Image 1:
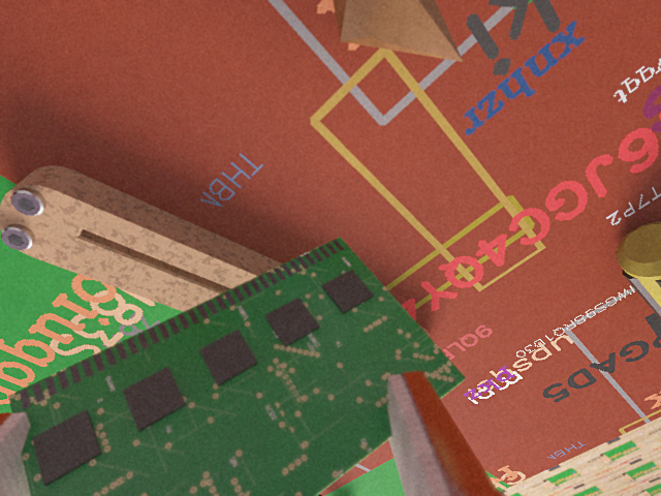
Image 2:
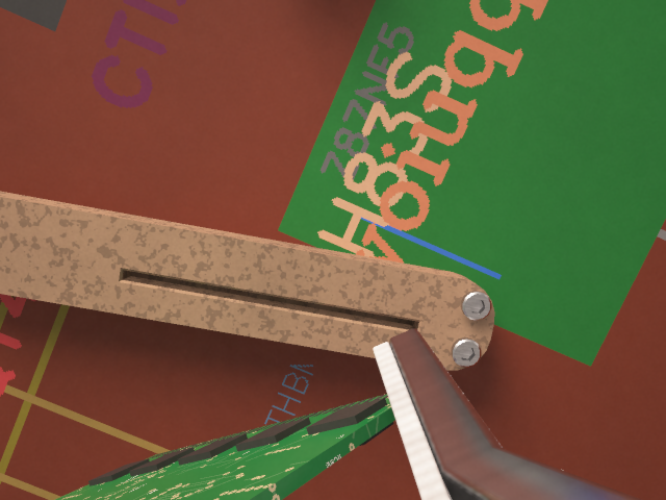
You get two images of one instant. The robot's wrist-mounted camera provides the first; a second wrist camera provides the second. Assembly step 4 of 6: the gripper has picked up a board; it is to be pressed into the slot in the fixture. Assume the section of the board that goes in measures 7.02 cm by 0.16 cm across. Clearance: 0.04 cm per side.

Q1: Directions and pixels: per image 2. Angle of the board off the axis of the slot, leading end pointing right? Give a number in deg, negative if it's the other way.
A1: 33
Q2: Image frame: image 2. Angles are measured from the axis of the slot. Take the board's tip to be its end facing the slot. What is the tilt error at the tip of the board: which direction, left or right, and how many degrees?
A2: Right, 33°
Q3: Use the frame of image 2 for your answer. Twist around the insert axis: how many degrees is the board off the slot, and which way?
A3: 34°, counterclockwise
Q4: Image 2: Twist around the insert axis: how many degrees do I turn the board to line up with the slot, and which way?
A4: 34°, clockwise
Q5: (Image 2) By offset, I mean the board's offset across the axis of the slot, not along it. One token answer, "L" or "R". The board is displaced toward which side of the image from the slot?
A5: R
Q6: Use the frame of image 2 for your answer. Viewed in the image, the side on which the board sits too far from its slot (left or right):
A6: Right
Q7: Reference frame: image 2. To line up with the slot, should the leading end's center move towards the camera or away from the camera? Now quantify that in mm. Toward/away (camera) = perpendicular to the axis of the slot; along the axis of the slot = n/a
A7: towards, 17 mm
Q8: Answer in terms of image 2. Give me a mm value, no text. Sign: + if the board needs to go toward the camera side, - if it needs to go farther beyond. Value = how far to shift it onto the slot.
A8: 17
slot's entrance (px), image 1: [211, 285]
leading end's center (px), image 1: [202, 304]
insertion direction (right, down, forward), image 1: [-0.09, -0.57, 0.82]
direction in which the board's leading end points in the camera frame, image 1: [-0.57, -0.66, 0.48]
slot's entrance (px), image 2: [271, 301]
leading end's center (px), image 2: [268, 429]
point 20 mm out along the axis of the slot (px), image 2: [260, 323]
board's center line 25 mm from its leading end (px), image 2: [155, 486]
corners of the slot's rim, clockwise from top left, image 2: [125, 270], [417, 321], [415, 331], [124, 280]
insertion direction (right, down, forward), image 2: [-0.01, -0.11, 0.99]
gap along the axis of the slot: 28 mm
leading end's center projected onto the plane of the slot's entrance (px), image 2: [281, 376]
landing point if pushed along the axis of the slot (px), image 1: [220, 232]
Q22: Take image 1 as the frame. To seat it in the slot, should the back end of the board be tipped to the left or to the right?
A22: left
